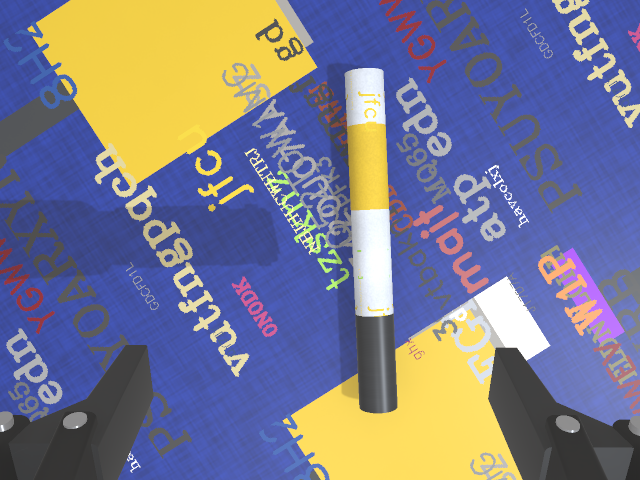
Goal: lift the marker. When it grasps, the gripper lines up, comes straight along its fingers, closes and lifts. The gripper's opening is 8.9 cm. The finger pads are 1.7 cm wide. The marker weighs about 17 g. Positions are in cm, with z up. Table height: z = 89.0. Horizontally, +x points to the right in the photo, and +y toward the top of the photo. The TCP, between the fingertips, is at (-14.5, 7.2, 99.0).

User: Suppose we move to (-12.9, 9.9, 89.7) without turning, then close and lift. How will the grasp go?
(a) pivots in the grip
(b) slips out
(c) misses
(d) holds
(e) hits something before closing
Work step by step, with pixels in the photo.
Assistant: Open fingertips: (251, 248) and (463, 250)
Their height above the table: 0.7 cm
Way in: clear.
The fingers overlap it by 1.2 cm from their tips.
Width at the pads: 1.5 cm
Once gripped, the pads press on it head-on.
Weight: about 17 g
Center of mass: (371, 242)
The pads can hold that.
Answer: d

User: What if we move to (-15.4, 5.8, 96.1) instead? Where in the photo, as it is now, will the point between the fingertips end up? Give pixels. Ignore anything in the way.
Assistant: (292, 393)

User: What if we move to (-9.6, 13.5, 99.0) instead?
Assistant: (512, 133)

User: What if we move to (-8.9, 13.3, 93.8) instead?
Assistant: (482, 159)

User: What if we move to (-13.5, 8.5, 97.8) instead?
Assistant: (354, 316)
